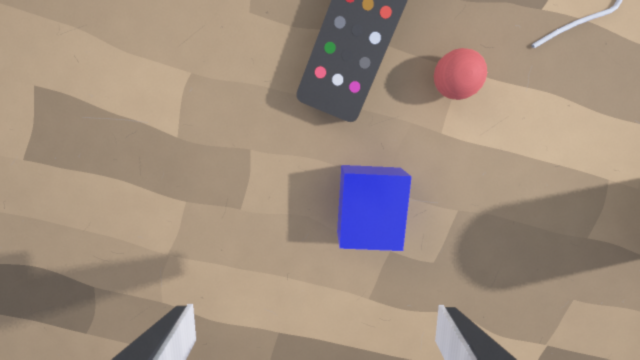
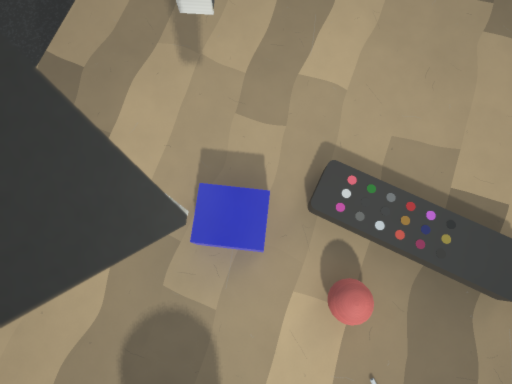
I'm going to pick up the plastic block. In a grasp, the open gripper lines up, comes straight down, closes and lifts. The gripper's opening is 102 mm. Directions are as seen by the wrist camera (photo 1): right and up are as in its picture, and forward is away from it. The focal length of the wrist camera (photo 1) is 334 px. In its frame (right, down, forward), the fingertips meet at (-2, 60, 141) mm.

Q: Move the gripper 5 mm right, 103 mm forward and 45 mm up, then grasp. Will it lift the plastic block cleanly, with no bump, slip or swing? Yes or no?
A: No

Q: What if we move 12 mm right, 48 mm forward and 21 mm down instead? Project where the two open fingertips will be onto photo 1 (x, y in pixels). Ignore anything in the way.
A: (247, 322) and (427, 323)

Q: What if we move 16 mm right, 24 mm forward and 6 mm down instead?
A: (245, 312) and (451, 313)
